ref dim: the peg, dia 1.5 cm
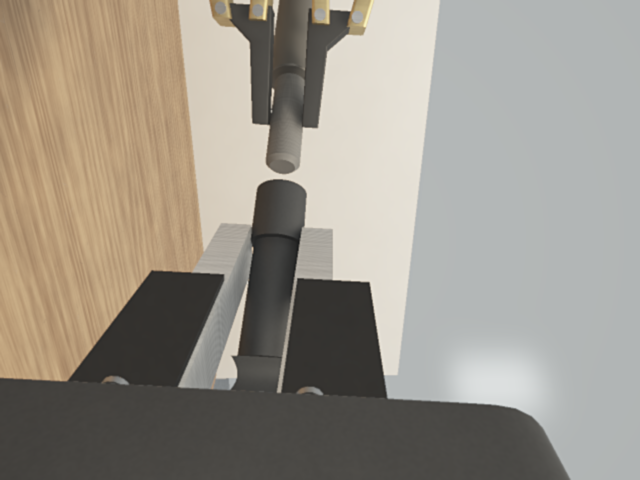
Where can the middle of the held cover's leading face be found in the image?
[281, 192]
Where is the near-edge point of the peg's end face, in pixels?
[283, 159]
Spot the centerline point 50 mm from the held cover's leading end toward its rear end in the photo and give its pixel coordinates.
[270, 307]
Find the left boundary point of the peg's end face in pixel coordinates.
[269, 165]
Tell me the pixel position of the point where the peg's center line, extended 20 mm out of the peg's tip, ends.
[278, 208]
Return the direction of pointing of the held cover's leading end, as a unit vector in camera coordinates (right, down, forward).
[0.05, -0.91, 0.42]
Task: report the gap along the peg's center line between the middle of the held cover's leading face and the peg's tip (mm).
11.2 mm
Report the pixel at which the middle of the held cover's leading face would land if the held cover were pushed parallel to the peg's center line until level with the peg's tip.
[284, 170]
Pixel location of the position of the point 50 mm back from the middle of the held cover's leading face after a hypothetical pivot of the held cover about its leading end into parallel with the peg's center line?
[270, 307]
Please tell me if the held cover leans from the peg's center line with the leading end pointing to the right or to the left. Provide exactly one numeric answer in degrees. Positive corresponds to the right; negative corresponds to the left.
0
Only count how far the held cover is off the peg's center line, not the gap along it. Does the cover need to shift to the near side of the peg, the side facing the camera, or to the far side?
near
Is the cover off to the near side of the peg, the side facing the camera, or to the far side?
far
